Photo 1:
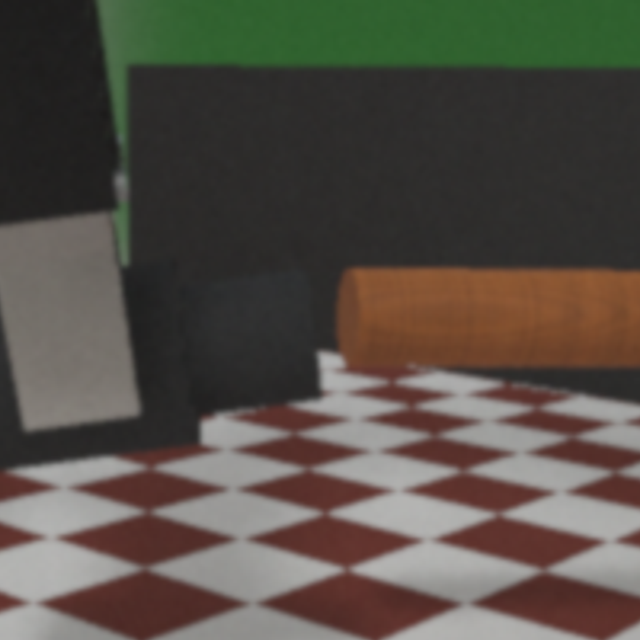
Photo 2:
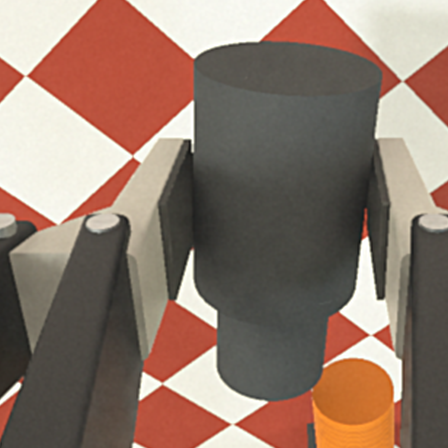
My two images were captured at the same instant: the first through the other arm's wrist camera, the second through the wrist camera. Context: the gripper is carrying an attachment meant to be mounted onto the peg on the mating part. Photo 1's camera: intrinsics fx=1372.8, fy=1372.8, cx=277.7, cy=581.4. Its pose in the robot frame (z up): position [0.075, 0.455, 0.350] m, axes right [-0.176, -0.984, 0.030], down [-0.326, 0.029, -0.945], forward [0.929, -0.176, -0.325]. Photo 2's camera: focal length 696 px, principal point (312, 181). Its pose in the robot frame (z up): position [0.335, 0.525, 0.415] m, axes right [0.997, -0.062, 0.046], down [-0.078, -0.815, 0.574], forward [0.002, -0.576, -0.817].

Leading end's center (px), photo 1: (314, 335)
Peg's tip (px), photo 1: (348, 317)
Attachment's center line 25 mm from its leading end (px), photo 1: (179, 353)
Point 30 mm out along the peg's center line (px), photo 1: (196, 317)
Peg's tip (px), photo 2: (352, 389)
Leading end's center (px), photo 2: (270, 363)
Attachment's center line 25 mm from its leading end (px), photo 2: (275, 269)
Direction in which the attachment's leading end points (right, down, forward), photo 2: [-0.08, 0.90, 0.43]
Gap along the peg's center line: 10.5 mm
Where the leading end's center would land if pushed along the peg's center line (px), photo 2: (274, 393)
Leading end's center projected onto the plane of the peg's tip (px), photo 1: (369, 335)

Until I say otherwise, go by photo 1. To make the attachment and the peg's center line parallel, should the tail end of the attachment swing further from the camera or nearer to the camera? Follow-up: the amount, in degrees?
9.7 degrees nearer

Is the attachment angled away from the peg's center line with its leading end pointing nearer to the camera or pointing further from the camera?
Nearer

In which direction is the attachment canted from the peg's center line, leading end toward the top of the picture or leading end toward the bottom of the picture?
Up

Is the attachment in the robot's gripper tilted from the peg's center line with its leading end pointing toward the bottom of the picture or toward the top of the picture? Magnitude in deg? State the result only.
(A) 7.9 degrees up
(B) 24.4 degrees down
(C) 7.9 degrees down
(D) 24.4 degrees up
A

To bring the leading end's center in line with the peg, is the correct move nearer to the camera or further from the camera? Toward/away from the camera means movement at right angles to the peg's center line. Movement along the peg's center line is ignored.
Further
